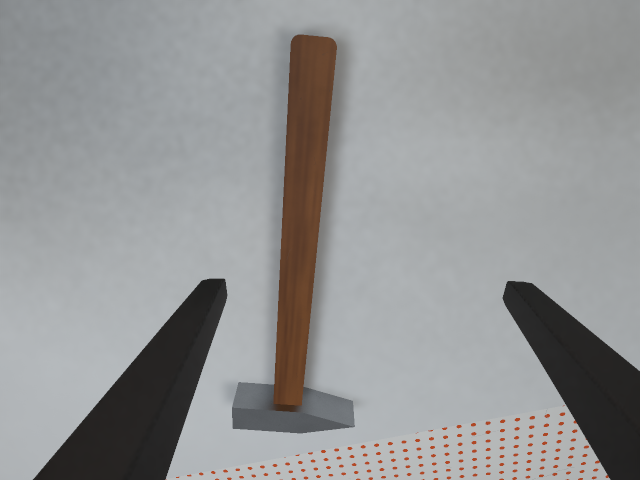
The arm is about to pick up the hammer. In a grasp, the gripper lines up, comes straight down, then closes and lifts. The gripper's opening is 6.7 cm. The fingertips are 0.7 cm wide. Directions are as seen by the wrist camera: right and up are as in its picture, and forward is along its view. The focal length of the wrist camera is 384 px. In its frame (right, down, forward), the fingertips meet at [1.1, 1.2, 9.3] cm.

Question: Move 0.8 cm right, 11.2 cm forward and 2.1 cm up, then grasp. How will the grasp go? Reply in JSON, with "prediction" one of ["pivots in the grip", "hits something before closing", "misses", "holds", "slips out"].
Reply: {"prediction": "hits something before closing"}

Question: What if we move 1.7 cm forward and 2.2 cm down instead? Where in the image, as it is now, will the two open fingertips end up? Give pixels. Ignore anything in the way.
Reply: [241, 355] and [475, 358]

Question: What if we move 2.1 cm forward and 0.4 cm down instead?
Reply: [243, 291] and [469, 293]
